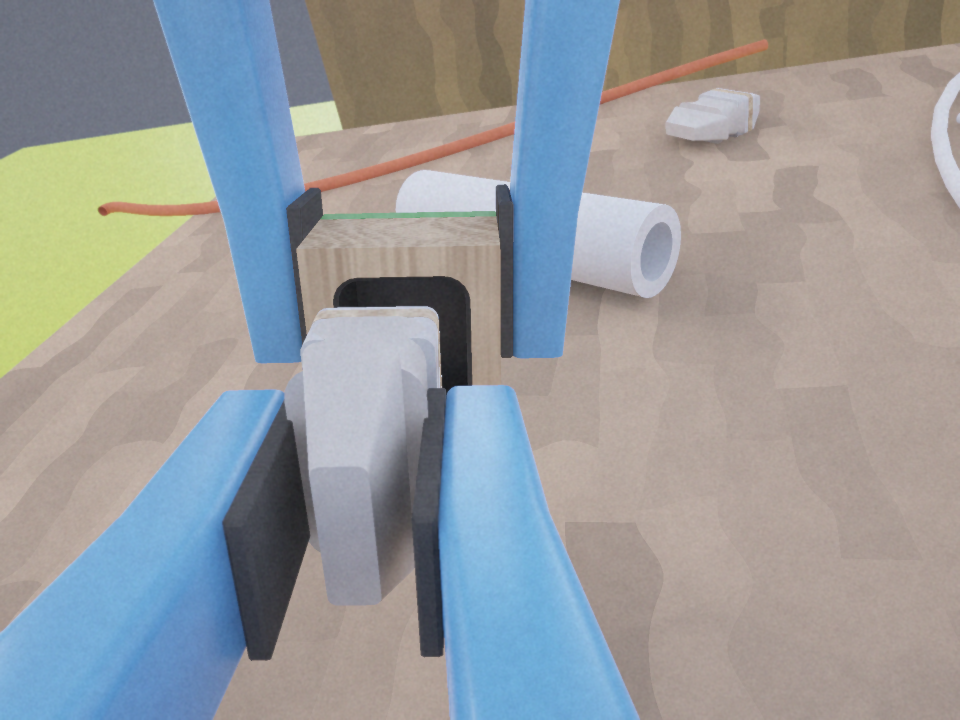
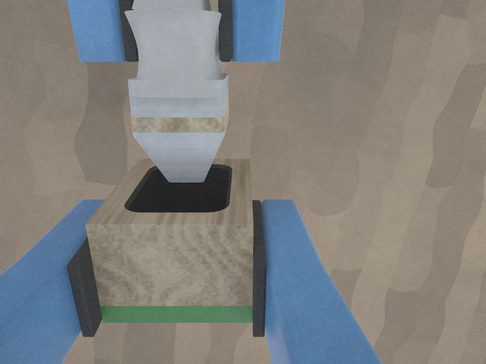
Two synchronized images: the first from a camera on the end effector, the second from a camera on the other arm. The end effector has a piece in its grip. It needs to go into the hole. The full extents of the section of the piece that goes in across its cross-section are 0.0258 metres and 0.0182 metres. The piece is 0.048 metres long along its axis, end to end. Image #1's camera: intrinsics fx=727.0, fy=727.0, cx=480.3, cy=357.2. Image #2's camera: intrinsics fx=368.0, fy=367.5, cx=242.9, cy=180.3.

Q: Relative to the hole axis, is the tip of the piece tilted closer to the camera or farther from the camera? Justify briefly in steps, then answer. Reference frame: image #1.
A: Tip at (390, 349)
30 mm back along its center line: (367, 450)
If it were straight, that would be at (367, 440)
The difference has a component of 9.7 px farther from the camera
At about 6.47 px/mm, that's 9.7 / 6.47 = 1.5 mm
Its tail end leans asin(1.5 / 30) = 3° that way, so its tip points closer to the camera
Answer: Closer

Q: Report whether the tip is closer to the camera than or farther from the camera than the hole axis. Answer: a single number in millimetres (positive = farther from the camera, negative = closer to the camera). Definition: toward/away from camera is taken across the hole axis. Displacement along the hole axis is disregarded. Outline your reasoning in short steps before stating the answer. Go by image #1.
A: Image #1: tip at (390, 349), hole at (405, 360)
Image #2: tip at (189, 174), hole at (184, 184)
Let g be the gap along the axis, d the offset away from image #1's camera, and s the offset to the right in image #1
s ≈ -2.9 mm
In image #1 it looks -1.4 mm out along the axis: 0.42 g + 0.91 d + 0.02 s = -1.4
In image #2 it looks 2.3 mm out along the axis: 0.93 g + 0.34 d + 0.16 s = 2.3
Solving: g = 4.2 mm, d = -3.4 mm
Answer: -3.4

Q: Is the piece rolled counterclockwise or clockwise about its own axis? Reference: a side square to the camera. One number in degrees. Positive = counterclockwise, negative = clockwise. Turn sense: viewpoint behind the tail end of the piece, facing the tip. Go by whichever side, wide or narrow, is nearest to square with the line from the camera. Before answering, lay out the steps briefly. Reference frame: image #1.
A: Across its tip, its midline runs from (366, 350) to (414, 349)
Square to the camera, that would run from (367, 344) to (413, 354)
So it's rolled about 16° counterclockwise
Answer: +16
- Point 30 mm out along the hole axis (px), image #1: (387, 449)
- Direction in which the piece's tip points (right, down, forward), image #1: [-0.01, -0.46, 0.89]
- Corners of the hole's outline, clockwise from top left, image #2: (154, 165), (229, 165), (225, 210), (123, 210)
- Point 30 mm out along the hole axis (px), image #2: (176, 60)
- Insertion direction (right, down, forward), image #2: [0.00, 0.93, 0.37]
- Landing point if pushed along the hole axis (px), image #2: (190, 191)
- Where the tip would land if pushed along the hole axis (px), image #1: (393, 339)

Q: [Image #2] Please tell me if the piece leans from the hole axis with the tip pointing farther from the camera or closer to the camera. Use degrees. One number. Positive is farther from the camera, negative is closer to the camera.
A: -3

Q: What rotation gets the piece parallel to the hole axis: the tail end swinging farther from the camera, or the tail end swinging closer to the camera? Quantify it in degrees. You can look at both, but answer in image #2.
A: Closer, 3°

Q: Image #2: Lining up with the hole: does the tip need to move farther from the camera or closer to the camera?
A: Farther
